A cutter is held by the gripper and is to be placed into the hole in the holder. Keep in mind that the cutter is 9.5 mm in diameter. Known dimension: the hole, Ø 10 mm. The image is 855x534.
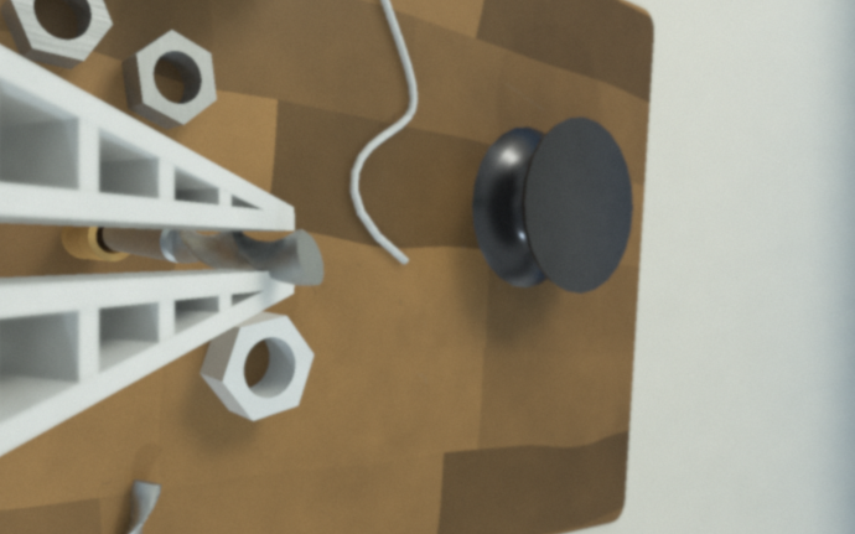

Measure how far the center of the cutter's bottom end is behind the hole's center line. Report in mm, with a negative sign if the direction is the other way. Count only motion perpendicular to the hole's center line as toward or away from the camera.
-0.6

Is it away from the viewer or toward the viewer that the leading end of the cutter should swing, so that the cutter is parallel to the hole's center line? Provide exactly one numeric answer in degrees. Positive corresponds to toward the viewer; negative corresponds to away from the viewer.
0.7

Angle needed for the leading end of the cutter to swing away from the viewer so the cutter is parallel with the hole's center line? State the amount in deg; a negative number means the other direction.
-0.7

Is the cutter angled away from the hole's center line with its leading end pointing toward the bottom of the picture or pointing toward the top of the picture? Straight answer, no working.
up

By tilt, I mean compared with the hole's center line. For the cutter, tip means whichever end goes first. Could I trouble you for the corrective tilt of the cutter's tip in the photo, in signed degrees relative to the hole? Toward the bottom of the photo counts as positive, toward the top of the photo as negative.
+2.4°

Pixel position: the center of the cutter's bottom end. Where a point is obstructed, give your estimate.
[118, 233]

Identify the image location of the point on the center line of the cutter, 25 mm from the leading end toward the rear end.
[152, 238]

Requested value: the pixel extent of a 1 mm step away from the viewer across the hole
3.4

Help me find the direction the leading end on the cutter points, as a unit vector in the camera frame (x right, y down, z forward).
[-0.53, -0.06, 0.85]

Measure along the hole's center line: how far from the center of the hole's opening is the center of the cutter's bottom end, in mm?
5.9 mm

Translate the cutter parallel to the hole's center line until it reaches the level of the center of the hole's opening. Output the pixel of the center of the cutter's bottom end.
[111, 233]

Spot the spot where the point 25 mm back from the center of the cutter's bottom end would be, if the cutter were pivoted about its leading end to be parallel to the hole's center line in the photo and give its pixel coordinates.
[153, 233]
